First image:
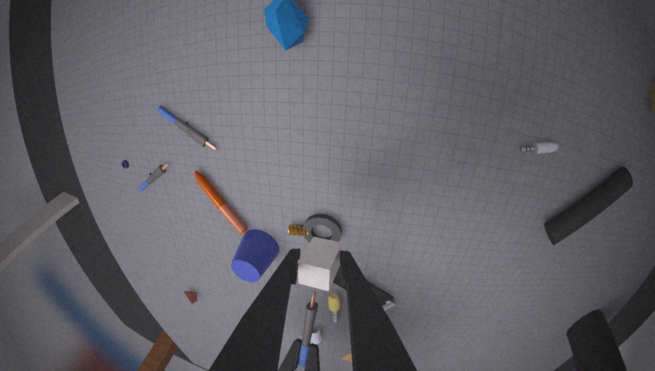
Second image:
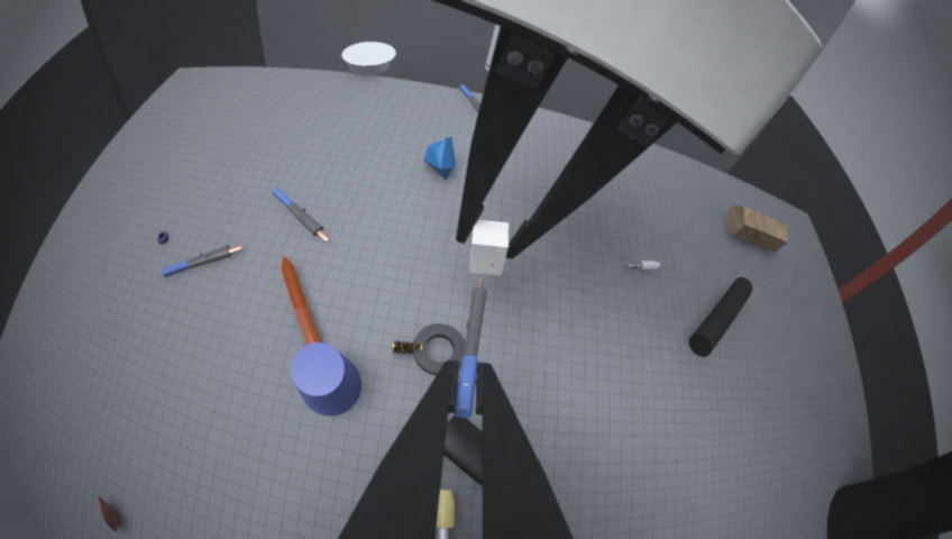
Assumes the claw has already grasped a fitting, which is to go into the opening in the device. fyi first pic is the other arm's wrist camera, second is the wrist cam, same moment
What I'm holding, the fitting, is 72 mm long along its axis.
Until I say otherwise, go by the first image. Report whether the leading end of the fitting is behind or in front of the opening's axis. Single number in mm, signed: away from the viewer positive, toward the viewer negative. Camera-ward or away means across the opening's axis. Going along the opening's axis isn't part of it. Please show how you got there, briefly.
The first image: tip at (314, 291), opening at (326, 269)
The second image: tip at (481, 278), opening at (491, 265)
Let g be the gap along the axis, d the offset away from the first image's camera, and s the offset to the right in the first image
s ≈ -7.1 mm
In the first image it looks 13.9 mm out along the axis: 0.73 g - 0.68 d - 0.02 s = 13.9
In the second image it looks 6.4 mm out along the axis: 0.8 g + 0.55 d + 0.23 s = 6.4
Solving: g = 13.8 mm, d = -5.4 mm
Answer: -5.4
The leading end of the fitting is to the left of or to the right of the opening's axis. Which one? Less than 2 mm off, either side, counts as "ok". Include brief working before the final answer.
Tip at (314, 291), opening at (326, 269)
Gap along the axis ≈ 13.8 mm
Pushed straight in, it lands at (314, 276)
Its miss has a component of 12.3 px to the left
Scale that way ≈ 1.74 px/mm
Offset = 12.3 / 1.74 = 7.1 mm
Answer: left
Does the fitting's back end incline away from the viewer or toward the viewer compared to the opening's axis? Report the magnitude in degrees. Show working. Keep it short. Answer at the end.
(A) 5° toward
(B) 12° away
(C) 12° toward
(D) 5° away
Tip at (314, 291)
50 mm back along its center line: (305, 345)
If it were straight, that would be at (315, 335)
The difference has a component of 11.7 px toward the viewer
At about 1.13 px/mm, that's 11.7 / 1.13 = 10.4 mm
Its back end leans asin(10.4 / 50) = 12° that way, so its tip points away from the viewer
Answer: C
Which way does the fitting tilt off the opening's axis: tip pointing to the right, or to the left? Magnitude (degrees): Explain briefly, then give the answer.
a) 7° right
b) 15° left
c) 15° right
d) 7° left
Tip at (314, 291)
50 mm back along its center line: (305, 345)
If it were straight, that would be at (315, 335)
The difference has a component of 9.0 px to the left
At about 1.4 px/mm, that's 9.0 / 1.4 = 6.4 mm
Its back end leans asin(6.4 / 50) = 7° that way, so its tip points to the right
Answer: a
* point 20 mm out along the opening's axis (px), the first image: (326, 292)
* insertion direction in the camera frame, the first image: [0.02, -0.91, -0.41]
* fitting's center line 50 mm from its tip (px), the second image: (469, 364)
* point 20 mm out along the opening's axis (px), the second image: (489, 298)
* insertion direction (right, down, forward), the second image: [0.07, -0.80, 0.59]
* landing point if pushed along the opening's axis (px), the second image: (483, 255)
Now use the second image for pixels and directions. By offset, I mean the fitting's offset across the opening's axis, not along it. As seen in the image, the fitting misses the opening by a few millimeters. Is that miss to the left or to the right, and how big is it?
To the left, 4.5 mm
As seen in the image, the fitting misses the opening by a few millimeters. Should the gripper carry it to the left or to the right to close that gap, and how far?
To the right, 4.5 mm
